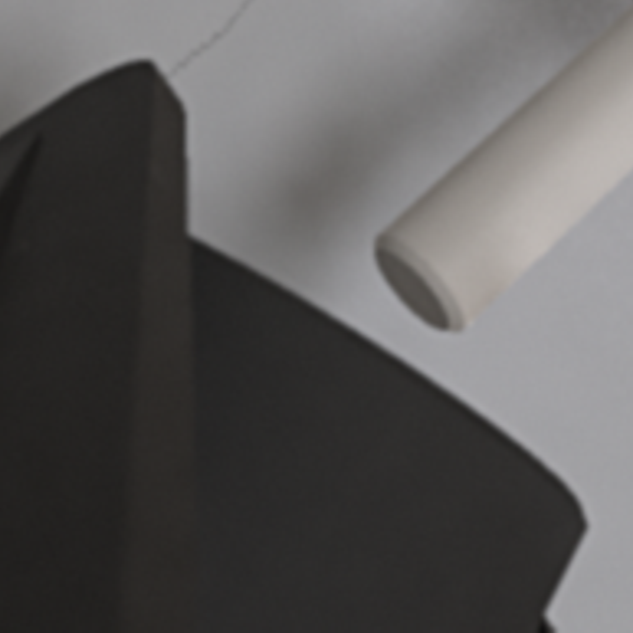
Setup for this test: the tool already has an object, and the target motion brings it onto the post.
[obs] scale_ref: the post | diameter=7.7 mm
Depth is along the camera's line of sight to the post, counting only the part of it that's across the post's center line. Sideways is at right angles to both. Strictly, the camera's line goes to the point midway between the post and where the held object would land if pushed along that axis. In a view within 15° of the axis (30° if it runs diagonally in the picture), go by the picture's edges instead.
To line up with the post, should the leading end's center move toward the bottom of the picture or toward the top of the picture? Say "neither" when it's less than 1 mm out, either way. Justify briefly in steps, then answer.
Leading end at [308, 349], post at [411, 290]
Gap along the axis ≈ 7.6 mm
Pushed straight on, it lands at [396, 268]
Its miss has a component of 25.9 px toward the top of the picture
Scale that way ≈ 16.64 px/mm
Offset = 25.9 / 16.64 = 1.6 mm
Answer: down
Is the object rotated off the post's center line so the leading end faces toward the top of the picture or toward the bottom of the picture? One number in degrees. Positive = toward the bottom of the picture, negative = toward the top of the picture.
-17
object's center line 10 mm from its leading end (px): [222, 499]
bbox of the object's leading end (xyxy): [43, 177, 594, 521]
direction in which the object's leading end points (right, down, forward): [0.52, -0.80, 0.30]
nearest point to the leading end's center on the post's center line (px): [323, 371]
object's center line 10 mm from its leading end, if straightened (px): [184, 463]
